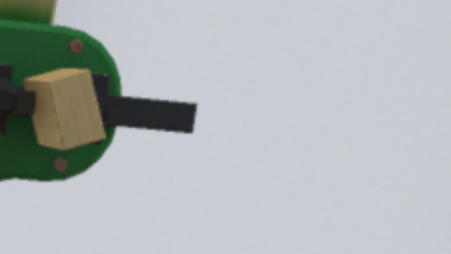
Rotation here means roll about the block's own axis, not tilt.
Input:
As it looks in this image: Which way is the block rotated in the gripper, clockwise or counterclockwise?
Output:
Counterclockwise
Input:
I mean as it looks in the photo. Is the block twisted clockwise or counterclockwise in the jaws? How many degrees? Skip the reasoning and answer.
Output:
Counterclockwise, 22°
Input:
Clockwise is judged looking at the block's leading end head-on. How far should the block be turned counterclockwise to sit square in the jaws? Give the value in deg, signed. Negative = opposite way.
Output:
-22
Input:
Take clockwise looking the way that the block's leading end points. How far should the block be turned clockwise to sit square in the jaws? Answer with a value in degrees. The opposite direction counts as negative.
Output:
-22
